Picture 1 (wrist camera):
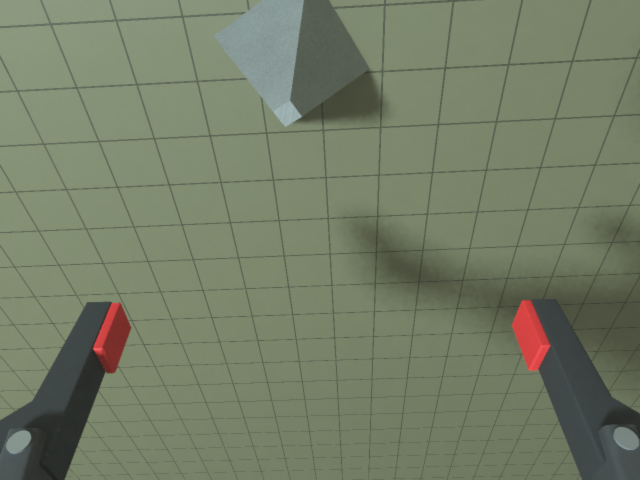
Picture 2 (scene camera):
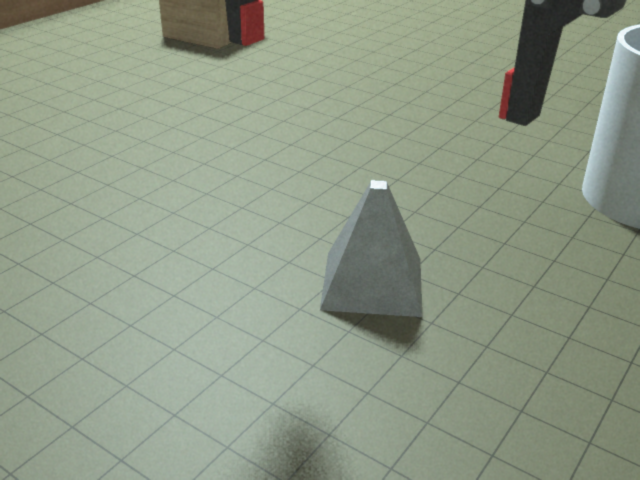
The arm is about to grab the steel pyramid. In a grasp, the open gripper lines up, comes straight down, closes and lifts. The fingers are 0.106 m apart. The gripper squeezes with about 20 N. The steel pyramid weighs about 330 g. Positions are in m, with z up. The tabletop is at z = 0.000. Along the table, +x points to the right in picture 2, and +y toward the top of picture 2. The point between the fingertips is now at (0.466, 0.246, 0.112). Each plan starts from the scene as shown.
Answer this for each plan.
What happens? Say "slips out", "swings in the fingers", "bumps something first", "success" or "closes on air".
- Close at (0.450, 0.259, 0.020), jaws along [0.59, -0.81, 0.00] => closes on air
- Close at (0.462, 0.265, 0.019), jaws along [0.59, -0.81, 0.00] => slips out
